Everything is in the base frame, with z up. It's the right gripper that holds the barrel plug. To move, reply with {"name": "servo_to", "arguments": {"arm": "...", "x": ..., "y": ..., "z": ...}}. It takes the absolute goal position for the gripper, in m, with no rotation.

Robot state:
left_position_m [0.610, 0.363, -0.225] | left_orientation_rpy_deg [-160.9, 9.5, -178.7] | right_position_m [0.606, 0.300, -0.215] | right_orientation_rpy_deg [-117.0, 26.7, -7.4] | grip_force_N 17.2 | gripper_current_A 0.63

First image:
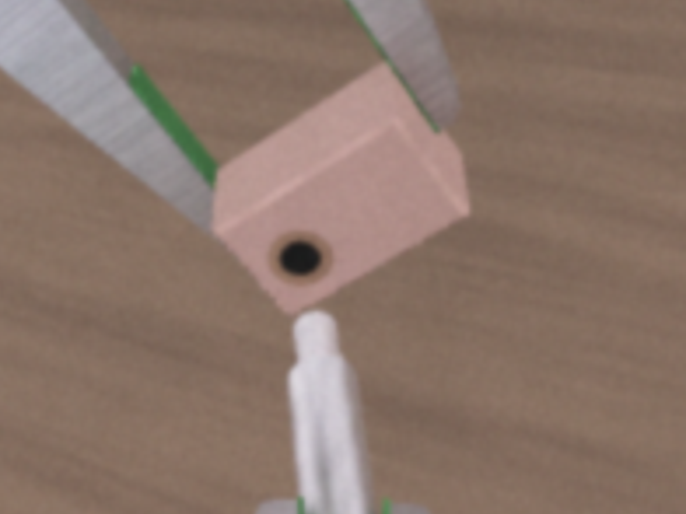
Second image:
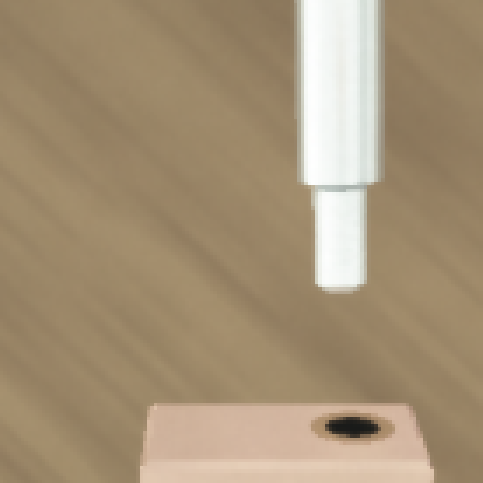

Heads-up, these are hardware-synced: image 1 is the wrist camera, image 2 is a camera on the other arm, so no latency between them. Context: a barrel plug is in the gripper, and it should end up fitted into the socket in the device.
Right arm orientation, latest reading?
[-117.0, 26.7, -7.4]
